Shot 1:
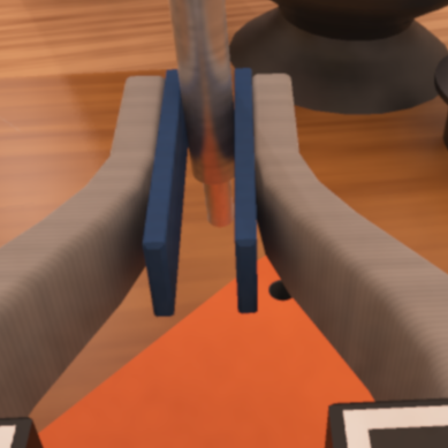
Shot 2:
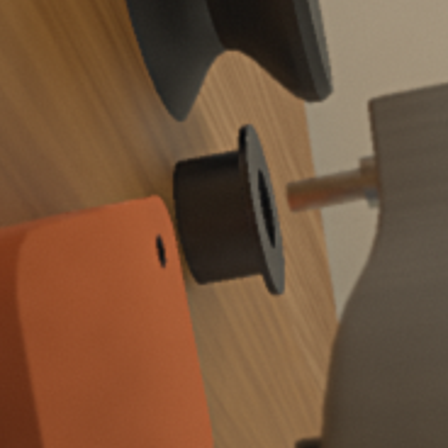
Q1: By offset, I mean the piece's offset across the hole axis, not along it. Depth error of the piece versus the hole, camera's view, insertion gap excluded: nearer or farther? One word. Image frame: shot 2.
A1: nearer
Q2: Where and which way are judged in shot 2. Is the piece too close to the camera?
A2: Yes.
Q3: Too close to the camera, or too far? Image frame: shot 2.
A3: Too close.
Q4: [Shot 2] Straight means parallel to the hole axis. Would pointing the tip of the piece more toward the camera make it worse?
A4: No
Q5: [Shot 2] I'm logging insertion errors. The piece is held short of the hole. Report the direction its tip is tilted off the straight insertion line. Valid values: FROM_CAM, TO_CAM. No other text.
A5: FROM_CAM
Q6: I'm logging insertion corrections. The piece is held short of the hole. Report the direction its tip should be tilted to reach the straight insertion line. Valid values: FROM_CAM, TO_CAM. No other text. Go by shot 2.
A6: TO_CAM
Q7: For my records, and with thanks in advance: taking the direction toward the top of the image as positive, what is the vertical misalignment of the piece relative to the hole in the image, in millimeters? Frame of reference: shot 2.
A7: +4.0 mm
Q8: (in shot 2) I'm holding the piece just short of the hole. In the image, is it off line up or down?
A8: up
